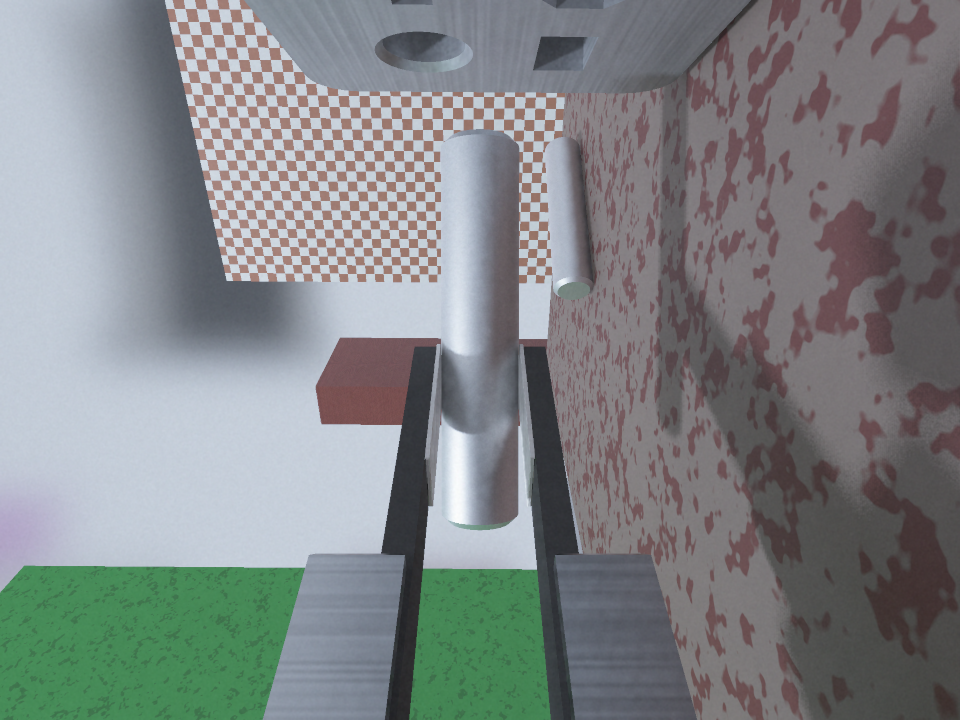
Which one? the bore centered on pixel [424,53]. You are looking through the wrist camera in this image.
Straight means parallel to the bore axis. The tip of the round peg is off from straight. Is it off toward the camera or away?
away

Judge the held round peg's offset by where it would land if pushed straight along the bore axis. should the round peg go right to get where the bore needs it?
no
